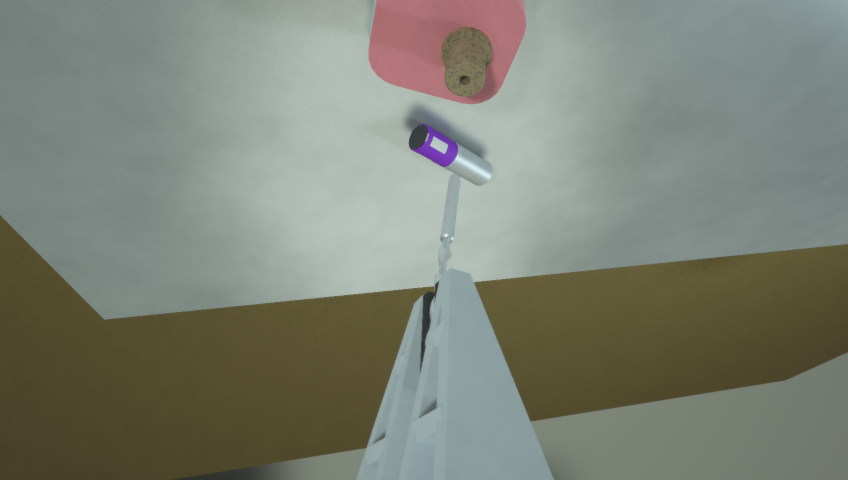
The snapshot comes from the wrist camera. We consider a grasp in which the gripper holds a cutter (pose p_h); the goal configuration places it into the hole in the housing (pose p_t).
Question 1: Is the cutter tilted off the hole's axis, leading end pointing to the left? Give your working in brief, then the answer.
Leading end at (454,178)
30 mm back along its center line: (444,260)
If it were straight, that would be at (448,271)
The difference has a component of 4.7 px to the left
At about 4.4 px/mm, that's 4.7 / 4.4 = 1.1 mm
Its rear end leans asin(1.1 / 30) = 2° that way, so its leading end points to the right
Answer: No
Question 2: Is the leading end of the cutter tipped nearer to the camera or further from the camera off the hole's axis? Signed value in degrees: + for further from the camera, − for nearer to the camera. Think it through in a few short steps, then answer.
If it were straight, the cutter would be seen about 46° from end-on
It's seen about 38° from end-on
Its rear end leans 46 - 38 = 8° nearer to the camera, so its leading end points further from the camera
Answer: 8
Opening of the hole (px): (464,80)
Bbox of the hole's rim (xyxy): [459, 75, 470, 85]
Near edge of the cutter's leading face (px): (455,173)
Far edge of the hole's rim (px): (464,85)
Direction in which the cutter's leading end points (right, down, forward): [0.13, -0.71, 0.70]
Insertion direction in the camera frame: [0.09, -0.80, 0.60]
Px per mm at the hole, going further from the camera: 2.7
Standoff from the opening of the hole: 42.9 mm
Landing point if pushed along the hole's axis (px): (461,81)
